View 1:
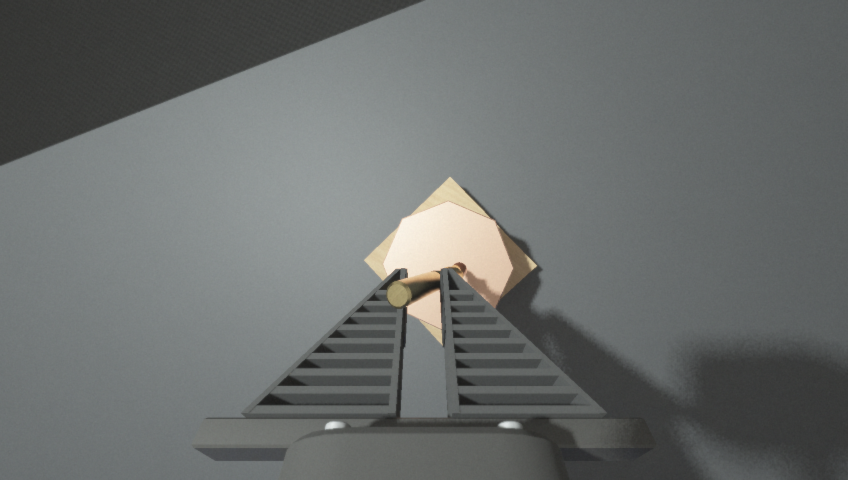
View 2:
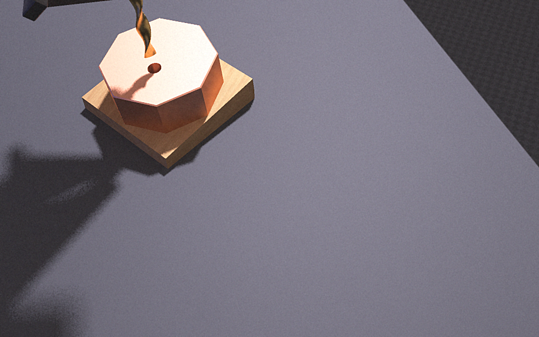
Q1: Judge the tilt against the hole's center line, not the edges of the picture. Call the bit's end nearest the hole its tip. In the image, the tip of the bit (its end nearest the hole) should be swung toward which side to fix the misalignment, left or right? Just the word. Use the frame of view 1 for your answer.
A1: left
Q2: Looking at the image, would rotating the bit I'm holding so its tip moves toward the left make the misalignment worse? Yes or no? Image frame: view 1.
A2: No
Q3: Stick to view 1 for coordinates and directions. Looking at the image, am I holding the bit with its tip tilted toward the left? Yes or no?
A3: No
